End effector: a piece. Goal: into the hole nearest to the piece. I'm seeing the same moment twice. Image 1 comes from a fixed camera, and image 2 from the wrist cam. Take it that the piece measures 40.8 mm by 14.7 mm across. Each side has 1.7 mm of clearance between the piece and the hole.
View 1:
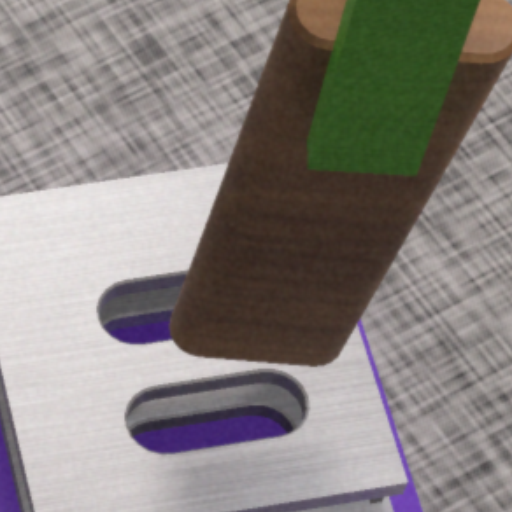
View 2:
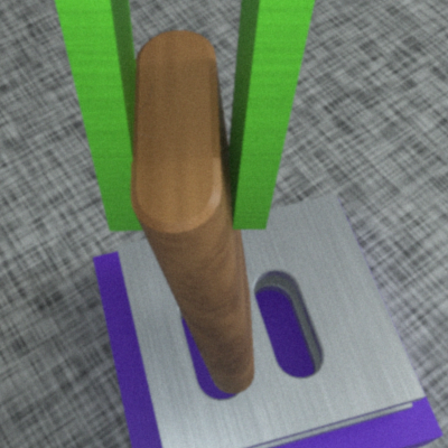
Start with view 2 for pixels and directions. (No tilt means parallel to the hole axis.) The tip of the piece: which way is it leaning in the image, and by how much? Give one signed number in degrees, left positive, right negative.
-7°
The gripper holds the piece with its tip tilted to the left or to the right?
The tip is tilted to the right.
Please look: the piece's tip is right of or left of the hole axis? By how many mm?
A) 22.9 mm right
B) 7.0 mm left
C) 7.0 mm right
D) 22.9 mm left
C
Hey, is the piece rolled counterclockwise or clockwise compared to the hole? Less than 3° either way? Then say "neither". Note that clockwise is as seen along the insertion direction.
Clockwise
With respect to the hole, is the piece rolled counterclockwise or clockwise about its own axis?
Clockwise
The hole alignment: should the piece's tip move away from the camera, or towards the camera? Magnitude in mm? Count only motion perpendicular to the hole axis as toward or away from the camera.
Away, 4.5 mm
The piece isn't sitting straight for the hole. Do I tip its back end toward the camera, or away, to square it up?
Away
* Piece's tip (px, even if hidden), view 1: (255, 335)
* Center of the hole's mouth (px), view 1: (217, 411)
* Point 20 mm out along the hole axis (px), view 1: (228, 369)
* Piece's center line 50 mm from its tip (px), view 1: (301, 237)
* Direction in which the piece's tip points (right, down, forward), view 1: [-0.06, 0.32, 0.94]
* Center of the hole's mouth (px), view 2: (211, 341)
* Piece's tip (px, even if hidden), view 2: (231, 333)
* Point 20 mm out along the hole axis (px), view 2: (212, 323)
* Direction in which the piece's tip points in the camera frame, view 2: [0.13, 0.47, 0.87]
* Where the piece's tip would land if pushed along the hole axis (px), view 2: (227, 355)
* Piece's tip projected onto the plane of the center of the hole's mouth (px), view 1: (240, 390)
